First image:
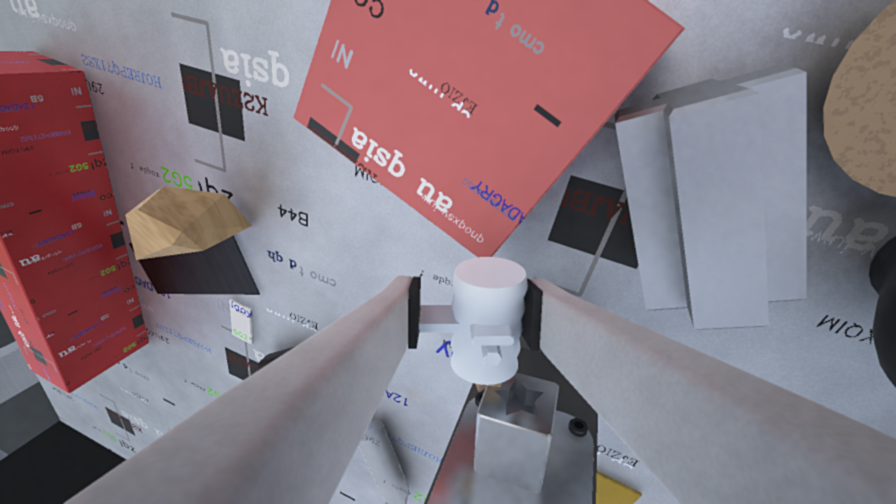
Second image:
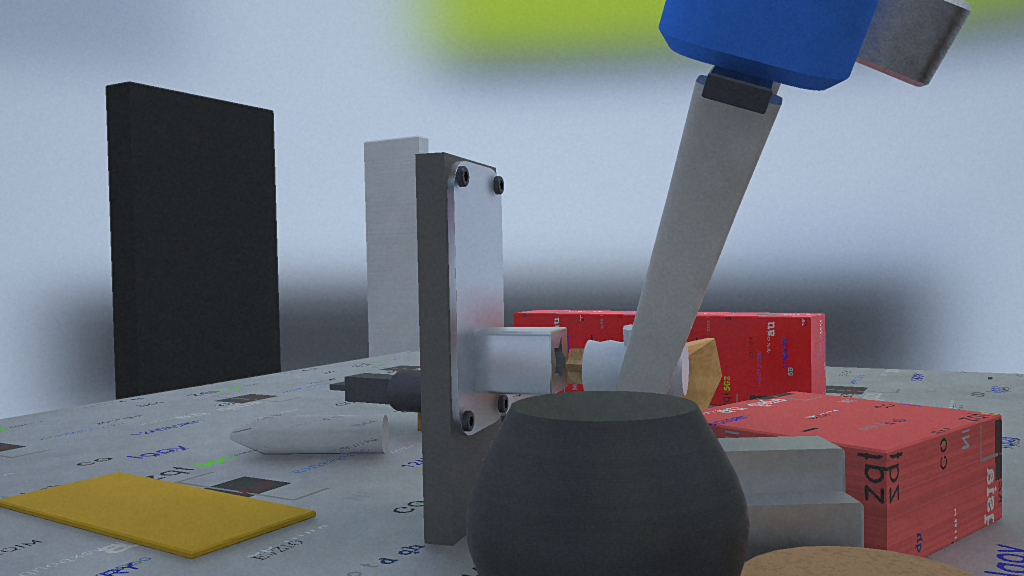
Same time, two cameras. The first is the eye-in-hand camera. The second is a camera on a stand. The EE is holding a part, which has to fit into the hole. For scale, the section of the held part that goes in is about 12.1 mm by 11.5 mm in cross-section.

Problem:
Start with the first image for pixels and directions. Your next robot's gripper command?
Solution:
Roll the part 21° clockwise, as seen from its back end. Shift the part 11.6 mm to the right and 5.5 mm toward the viewer. Then guide it straight in.
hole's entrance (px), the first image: (519, 398)
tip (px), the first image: (483, 378)
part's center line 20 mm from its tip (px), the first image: (486, 327)
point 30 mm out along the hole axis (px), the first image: (530, 316)
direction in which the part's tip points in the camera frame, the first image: [-0.01, 0.89, 0.46]
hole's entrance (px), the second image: (559, 360)
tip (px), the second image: (569, 366)
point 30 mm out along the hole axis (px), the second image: (651, 361)
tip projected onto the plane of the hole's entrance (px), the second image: (569, 366)
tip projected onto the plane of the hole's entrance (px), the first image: (483, 378)
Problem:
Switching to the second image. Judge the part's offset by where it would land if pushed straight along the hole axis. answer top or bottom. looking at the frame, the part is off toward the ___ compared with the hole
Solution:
bottom
